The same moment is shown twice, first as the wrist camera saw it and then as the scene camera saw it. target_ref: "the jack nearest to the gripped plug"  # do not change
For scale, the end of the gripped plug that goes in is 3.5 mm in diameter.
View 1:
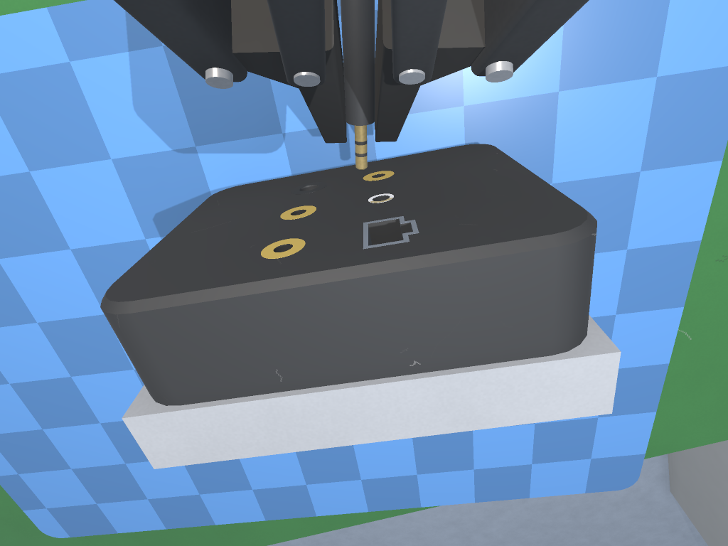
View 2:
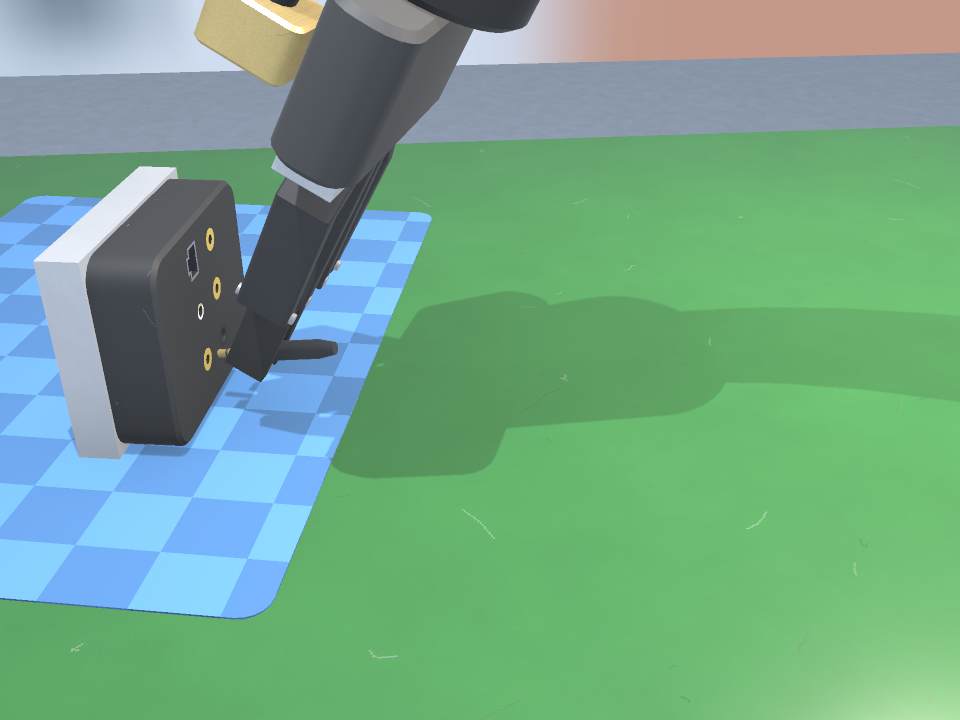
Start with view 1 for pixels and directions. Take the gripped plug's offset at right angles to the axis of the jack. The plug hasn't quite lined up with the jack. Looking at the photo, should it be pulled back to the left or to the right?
It should be pulled back to the right.

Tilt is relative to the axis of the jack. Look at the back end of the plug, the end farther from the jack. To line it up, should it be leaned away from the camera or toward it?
Away

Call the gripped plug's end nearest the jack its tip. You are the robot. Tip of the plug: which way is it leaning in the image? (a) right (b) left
b

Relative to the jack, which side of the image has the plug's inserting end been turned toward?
Left
